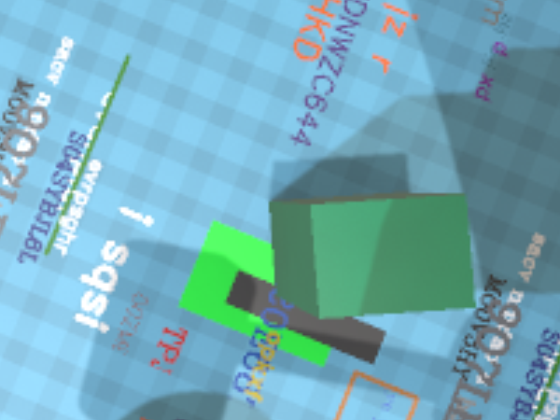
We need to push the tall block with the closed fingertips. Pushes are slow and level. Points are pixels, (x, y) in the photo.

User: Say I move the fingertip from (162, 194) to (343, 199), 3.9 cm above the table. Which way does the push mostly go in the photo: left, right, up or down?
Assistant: right

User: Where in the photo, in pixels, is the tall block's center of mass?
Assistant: (362, 249)

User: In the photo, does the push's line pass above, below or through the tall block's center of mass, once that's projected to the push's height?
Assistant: Above it

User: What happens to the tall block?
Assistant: It slides, and turns clockwise by about 20° (seen from above).
